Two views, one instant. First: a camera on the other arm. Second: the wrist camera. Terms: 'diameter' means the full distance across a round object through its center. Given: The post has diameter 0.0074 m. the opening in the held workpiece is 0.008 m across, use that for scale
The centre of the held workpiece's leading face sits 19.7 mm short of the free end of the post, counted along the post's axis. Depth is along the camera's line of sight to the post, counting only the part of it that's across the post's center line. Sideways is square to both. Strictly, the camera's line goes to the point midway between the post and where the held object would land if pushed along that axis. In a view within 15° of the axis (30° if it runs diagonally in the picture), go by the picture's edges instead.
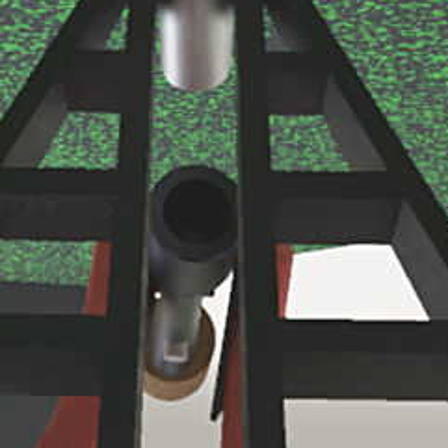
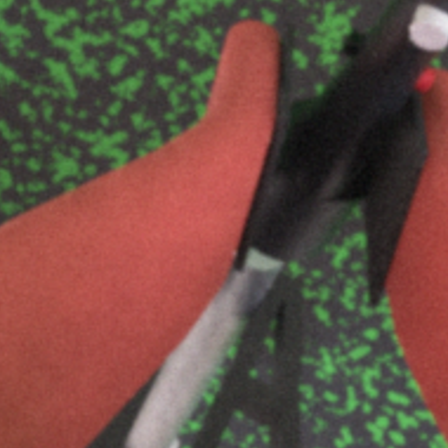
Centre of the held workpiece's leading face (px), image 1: (197, 211)
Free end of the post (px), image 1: (195, 61)
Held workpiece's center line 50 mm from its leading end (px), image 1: (174, 331)
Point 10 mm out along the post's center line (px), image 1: (195, 109)
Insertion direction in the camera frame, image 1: [-0.01, -0.61, -0.79]
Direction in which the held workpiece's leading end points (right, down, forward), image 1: [0.06, -0.56, -0.83]
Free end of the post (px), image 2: (260, 240)
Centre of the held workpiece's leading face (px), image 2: (280, 212)
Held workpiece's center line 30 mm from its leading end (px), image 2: (397, 50)
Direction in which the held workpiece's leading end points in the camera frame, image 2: [-0.38, 0.64, 0.67]
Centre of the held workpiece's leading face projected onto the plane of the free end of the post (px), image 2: (233, 294)
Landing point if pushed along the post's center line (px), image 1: (197, 127)
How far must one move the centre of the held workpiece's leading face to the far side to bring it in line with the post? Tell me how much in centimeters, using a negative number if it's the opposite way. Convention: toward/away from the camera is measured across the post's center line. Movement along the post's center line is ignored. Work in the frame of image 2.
+0.8
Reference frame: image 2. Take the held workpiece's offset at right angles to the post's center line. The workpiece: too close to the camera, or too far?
Too close
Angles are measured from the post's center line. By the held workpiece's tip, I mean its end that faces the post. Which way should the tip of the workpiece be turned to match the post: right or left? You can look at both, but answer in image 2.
Right
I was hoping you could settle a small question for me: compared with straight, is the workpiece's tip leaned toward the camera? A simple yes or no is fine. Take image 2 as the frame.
Yes
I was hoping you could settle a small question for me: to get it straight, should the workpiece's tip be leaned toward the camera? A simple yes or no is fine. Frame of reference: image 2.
No
